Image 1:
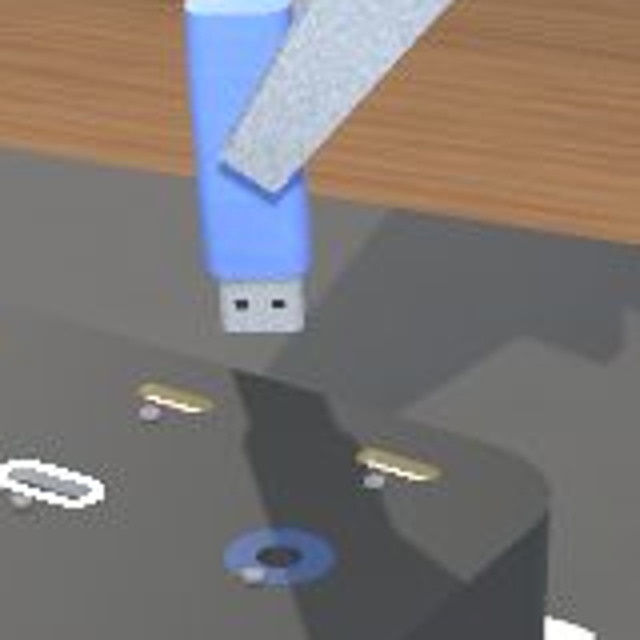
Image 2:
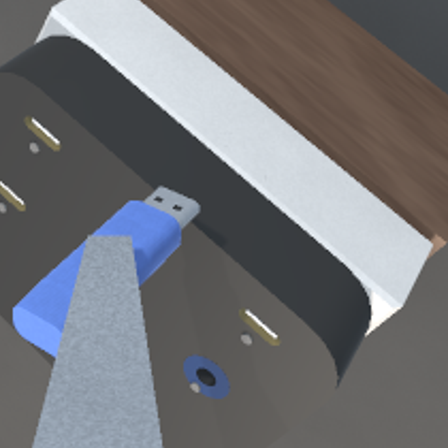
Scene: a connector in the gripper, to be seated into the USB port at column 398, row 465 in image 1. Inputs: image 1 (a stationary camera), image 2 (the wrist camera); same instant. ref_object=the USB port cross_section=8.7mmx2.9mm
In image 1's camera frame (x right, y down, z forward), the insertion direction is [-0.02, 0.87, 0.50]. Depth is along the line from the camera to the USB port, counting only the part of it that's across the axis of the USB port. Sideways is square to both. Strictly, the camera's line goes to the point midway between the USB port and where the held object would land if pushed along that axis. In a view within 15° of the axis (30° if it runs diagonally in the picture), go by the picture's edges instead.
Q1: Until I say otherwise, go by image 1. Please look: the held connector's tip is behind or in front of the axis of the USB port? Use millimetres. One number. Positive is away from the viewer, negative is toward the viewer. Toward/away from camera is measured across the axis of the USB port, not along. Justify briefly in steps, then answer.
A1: Image 1: tip at (263, 328), USB port at (398, 465)
Image 2: tip at (179, 198), USB port at (259, 327)
Let g be the gap along the axis, d the offset away from image 1's camera, and s the offset to the right in image 1
s ≈ -13.0 mm
In image 1 it looks 13.4 mm out along the axis: 0.88 g + 0.48 d + 0.01 s = 13.4
In image 2 it looks -8.9 mm out along the axis: 0.76 g - 0.59 d - 0.26 s = -8.9
Solving: g = 2.4 mm, d = 23.9 mm
So: 23.9
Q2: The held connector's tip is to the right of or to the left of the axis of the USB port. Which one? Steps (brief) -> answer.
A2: Tip at (263, 328), USB port at (398, 465)
Gap along the axis ≈ 2.4 mm
Pushed straight in, it lands at (263, 350)
Its miss has a component of 134.3 px to the left
Scale that way ≈ 10.3 px/mm
Offset = 134.3 / 10.3 = 13.0 mm
So: Left
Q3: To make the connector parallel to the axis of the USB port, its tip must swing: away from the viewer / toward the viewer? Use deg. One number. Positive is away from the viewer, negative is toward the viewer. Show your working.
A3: If it were straight, the connector would be seen about 64° from end-on
It's seen about 63° from end-on
Its back end leans 64 - 63 = 1° toward the viewer, so its tip points away from the viewer
So: -1
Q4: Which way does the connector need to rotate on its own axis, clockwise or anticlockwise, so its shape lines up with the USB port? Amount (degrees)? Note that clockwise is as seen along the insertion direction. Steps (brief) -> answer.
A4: Across its tip, its midline runs from (222, 329) to (304, 327)
Matched to the USB port, that would run from (229, 320) to (298, 336)
So it's rolled about 28° anticlockwise
So: Clockwise, 28°
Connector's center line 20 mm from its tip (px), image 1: (249, 144)
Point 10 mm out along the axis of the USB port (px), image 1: (399, 370)
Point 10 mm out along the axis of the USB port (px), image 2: (232, 366)
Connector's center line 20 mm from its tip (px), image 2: (105, 270)
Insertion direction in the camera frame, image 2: [0.54, -0.41, 0.74]
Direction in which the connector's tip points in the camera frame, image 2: [0.59, -0.41, 0.70]
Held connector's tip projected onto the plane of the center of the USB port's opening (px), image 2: (186, 191)
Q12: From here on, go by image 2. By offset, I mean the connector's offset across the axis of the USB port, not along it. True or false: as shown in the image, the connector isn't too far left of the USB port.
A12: False
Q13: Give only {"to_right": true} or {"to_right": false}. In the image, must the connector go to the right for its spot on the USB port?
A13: {"to_right": true}
